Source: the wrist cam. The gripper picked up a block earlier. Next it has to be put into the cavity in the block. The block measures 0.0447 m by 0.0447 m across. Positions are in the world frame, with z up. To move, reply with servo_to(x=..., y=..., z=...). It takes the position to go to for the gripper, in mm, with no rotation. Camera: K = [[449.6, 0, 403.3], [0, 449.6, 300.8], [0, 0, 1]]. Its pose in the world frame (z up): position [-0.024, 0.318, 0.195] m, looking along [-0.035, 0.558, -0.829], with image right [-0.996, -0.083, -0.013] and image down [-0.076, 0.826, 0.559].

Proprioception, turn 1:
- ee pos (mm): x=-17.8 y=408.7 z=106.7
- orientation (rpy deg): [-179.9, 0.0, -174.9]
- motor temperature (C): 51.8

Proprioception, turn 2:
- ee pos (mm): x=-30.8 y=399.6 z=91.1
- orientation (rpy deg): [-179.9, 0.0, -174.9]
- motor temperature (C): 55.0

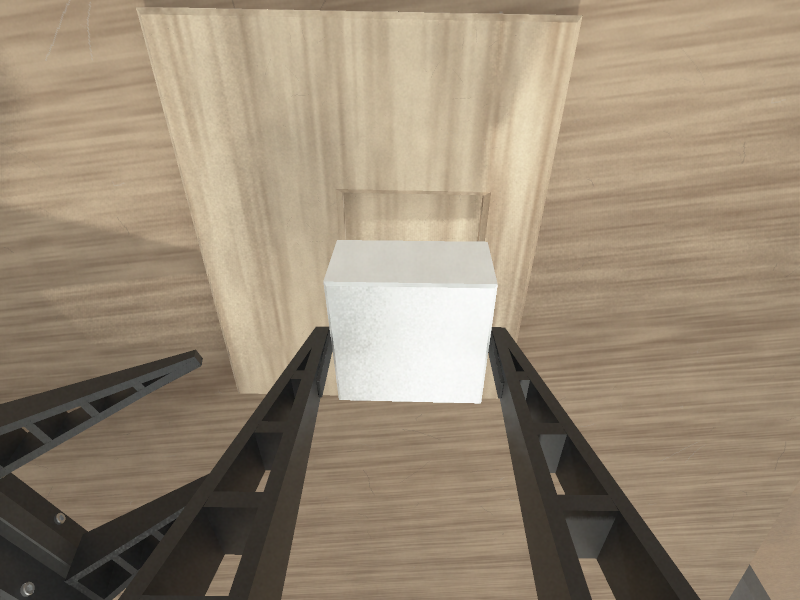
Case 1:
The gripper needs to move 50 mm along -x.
servo_to(x=-80.8, y=399.6, z=91.1)
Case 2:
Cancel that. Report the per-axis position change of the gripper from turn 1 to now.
x=-13.0 y=-9.1 z=-15.6
